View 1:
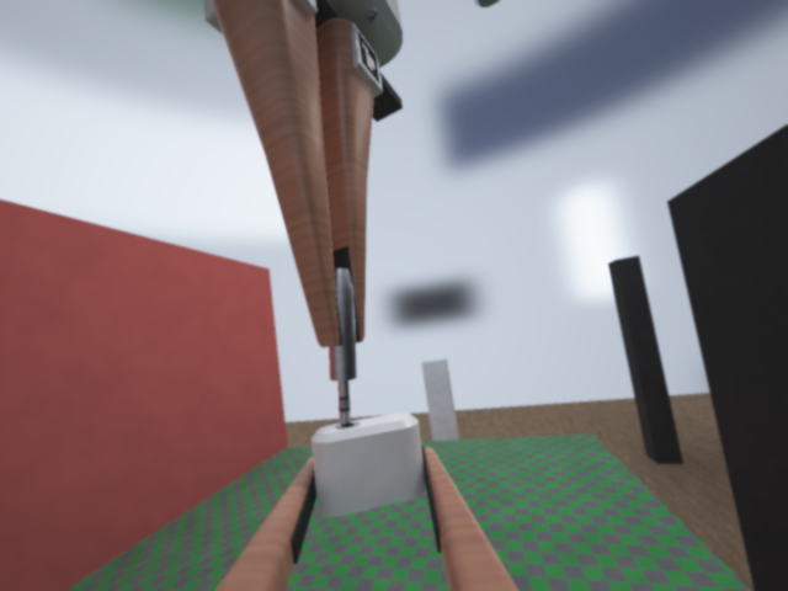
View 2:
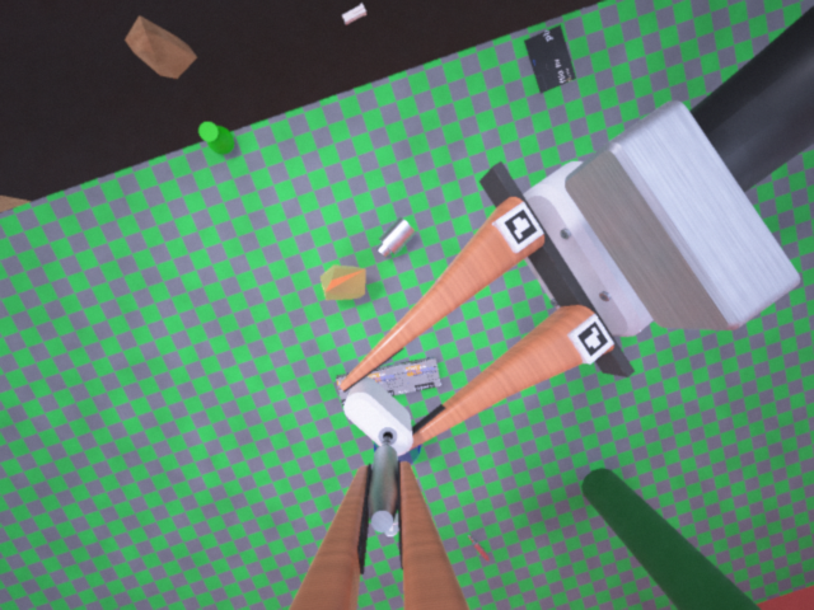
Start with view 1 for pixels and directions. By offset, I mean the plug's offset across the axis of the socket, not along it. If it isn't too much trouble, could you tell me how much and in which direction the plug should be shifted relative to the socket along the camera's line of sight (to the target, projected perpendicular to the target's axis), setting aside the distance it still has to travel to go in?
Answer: 1.4 mm toward the camera
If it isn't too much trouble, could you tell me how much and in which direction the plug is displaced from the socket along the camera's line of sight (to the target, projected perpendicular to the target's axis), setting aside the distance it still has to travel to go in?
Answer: 1.4 mm away from the camera
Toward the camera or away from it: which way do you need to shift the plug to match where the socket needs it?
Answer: Toward
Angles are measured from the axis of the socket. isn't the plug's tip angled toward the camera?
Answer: no
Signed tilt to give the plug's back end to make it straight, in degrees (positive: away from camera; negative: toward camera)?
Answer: +4°
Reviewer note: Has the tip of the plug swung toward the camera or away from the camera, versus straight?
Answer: The tip has swung 4° away from the camera.
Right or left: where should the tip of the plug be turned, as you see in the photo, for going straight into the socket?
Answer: right
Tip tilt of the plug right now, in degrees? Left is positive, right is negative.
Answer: +4°
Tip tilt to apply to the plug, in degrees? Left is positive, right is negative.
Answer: -4°
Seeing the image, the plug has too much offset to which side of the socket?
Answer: The left
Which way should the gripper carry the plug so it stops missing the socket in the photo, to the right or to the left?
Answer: It should carry it to the right.
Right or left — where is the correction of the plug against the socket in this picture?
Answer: Right
